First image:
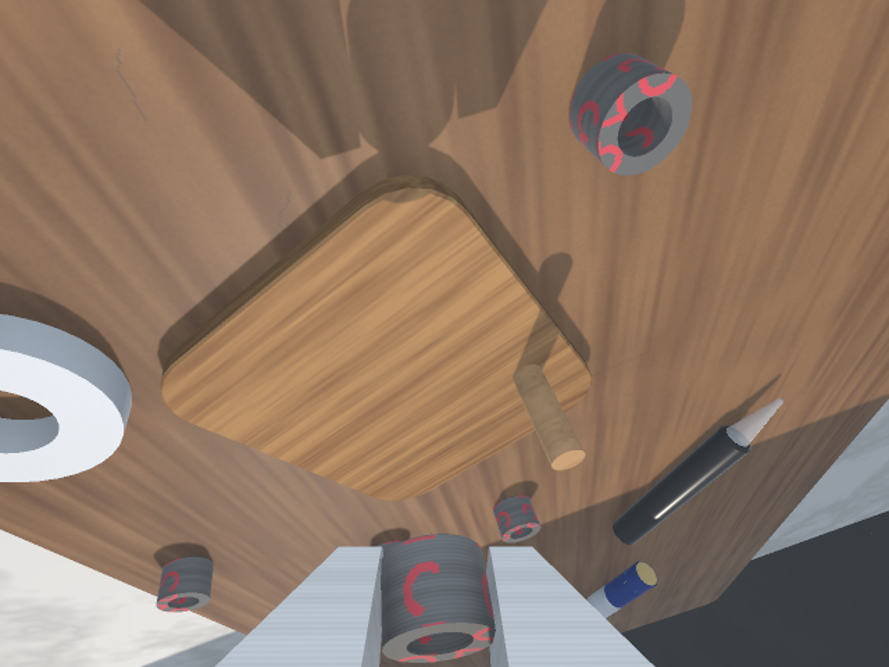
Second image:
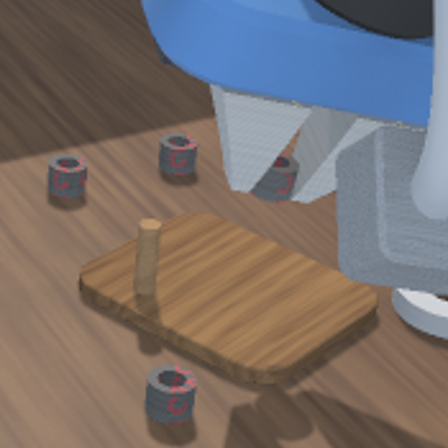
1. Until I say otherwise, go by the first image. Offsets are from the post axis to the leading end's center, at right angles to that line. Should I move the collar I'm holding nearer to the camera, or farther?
I should move it farther.
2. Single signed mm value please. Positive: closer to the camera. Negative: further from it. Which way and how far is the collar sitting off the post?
24.2
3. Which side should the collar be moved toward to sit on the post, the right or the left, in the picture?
right
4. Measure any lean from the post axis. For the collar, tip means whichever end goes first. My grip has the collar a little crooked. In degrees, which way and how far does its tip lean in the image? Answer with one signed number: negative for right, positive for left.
-6°
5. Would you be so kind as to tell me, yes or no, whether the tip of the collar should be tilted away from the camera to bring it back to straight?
No
